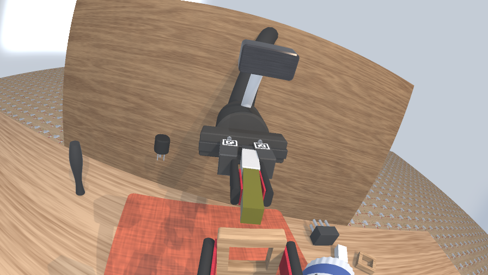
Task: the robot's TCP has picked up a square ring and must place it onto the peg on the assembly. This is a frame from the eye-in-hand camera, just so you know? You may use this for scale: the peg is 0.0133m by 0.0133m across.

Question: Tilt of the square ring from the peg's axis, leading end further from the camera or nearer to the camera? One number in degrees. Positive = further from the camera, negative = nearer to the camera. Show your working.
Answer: If it were straight, the square ring would be seen about 50° from end-on
It's seen about 51° from end-on
Its rear end leans 51 - 50 = 1° further from the camera, so its leading end points nearer to the camera
Answer: -1
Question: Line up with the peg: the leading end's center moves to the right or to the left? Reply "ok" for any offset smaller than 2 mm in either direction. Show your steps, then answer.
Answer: Leading end at x=248, y=249, peg at x=252, y=216
Gap along the axis ≈ 22.9 mm
Pushed straight on, it lands at x=248, y=222
Its miss has a component of 4.2 px to the left
Scale that way ≈ 1.57 px/mm
Offset = 4.2 / 1.57 = 2.7 mm
Answer: right
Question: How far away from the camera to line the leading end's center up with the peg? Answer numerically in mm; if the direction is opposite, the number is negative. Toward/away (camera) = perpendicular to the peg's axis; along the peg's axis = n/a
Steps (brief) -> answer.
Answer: Leading end at x=248, y=249, peg at x=252, y=216
Gap along the axis ≈ 22.9 mm
Pushed straight on, it lands at x=248, y=222
Its miss has a component of 6.0 px further from the camera
Scale that way ≈ 1.14 px/mm
Offset = 6.0 / 1.14 = 5.3 mm
Answer: -5.3
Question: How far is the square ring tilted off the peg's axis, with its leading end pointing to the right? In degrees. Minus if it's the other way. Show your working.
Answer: Leading end at x=248, y=249
10 mm back along its center line: x=249, y=262
If it were straight, that would be at x=249, y=262
The difference has a component of 0.5 px to the right
At about 1.9 px/mm, that's 0.5 / 1.9 = 0.3 mm
Its rear end leans asin(0.3 / 10) = 2° that way, so its leading end points to the left
Answer: -2
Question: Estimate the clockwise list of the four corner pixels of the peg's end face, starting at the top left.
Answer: x=243, y=207, x=264, y=209, x=260, y=224, x=240, y=222
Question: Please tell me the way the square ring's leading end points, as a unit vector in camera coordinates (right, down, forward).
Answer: [-0.02, -0.33, 0.94]
